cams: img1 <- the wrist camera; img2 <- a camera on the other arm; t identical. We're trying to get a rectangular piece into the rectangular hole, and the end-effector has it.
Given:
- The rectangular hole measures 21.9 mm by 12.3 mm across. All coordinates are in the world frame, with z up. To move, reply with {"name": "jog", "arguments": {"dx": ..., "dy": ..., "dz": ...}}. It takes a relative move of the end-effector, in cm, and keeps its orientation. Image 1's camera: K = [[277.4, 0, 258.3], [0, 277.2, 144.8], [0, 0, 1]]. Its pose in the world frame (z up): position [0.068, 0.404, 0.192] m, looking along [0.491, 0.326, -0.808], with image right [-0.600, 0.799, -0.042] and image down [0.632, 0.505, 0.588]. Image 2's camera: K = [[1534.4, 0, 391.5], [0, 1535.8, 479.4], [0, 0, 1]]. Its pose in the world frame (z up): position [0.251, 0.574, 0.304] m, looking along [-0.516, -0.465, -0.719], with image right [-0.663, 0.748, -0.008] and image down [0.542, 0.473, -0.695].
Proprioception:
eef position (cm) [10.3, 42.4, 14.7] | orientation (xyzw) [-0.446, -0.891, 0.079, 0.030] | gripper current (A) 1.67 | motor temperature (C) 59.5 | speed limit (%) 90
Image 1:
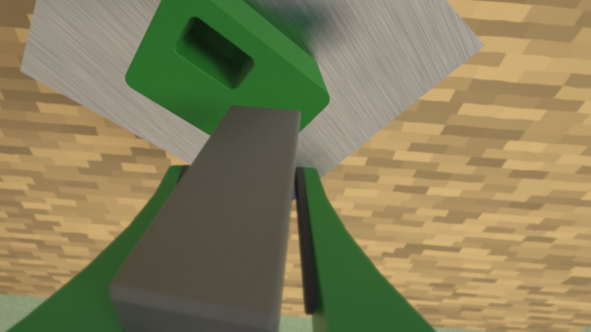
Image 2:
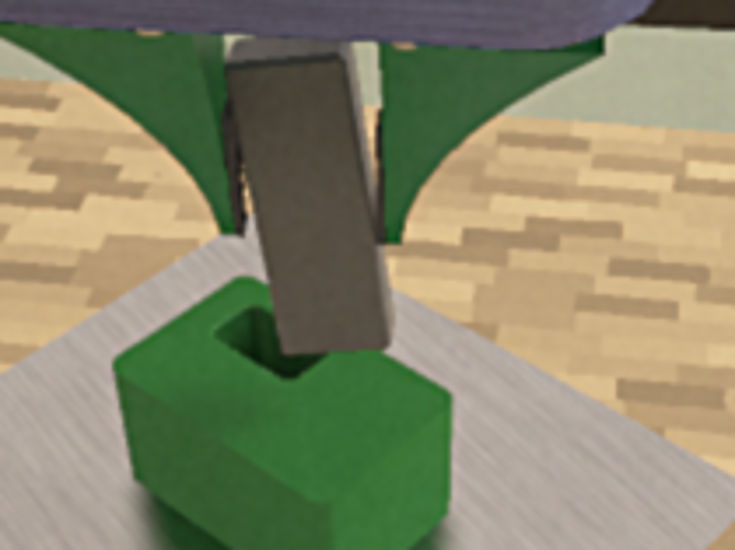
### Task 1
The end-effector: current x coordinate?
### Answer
10.3 cm
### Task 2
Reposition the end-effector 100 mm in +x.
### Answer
{"name": "jog", "arguments": {"dx": 10.0, "dy": 0.0, "dz": 0.0}}
